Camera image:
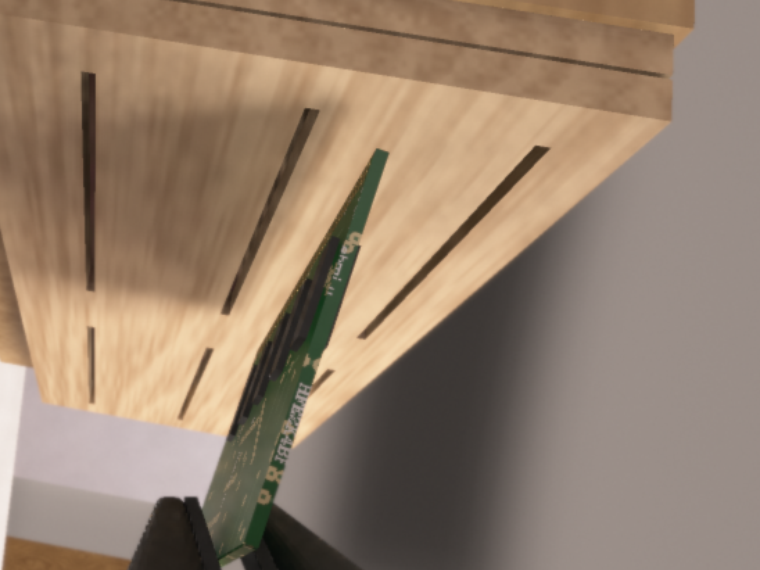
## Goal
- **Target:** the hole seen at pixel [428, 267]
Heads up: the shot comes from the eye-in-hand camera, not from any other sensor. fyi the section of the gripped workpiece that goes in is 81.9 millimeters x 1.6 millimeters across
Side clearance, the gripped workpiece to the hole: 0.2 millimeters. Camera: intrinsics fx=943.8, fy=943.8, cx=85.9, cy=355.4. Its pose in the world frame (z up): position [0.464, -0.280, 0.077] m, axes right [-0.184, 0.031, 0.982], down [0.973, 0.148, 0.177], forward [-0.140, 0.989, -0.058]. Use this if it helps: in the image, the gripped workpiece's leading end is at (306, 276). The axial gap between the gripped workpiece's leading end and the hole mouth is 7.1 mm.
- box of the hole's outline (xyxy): [358, 151, 545, 337]
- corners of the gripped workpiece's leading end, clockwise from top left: (372, 154), (385, 159), (267, 349), (259, 346)
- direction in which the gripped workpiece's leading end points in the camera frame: [0.36, -0.89, 0.26]
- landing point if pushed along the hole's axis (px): (312, 235)

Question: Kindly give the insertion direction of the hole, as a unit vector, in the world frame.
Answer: [-0.99, 0.13, 0.00]

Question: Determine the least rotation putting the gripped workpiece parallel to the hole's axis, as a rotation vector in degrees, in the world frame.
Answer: [-1, -10, 1]

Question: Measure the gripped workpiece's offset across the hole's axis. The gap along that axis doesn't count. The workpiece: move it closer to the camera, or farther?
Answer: Farther

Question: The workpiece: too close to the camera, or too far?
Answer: Too close

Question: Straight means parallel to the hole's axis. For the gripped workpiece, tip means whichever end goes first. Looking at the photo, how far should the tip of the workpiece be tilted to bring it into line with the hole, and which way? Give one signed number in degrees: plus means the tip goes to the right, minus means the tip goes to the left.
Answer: -10°

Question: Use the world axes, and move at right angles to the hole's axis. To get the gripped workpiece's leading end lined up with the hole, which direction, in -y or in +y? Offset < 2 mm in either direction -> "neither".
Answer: +y

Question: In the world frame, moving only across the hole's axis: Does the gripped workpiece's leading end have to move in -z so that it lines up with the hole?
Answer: no

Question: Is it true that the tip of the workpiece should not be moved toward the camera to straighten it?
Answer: No

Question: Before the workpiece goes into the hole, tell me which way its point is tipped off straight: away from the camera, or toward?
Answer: Away
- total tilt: 11°
